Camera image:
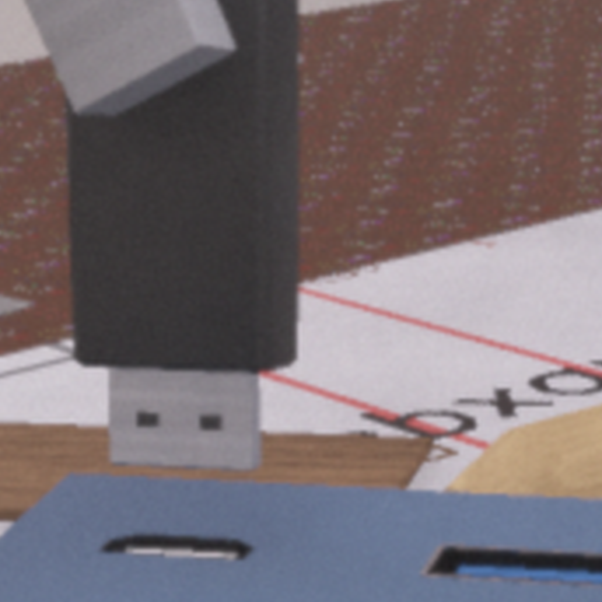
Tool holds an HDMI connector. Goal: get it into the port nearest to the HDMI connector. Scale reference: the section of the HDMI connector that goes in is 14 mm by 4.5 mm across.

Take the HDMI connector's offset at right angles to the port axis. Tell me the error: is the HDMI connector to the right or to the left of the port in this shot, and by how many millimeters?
To the right, 1.5 millimeters
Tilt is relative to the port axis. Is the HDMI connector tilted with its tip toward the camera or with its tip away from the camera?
It's tilted 10.7° with its tip toward the camera.
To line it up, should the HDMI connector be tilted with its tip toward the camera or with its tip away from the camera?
Tilt it 10.7° with its tip away from the camera.
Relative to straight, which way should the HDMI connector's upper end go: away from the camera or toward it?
Its upper end should go toward the camera.
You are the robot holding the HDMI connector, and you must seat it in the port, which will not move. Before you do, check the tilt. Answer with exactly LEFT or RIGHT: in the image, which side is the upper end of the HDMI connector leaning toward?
RIGHT
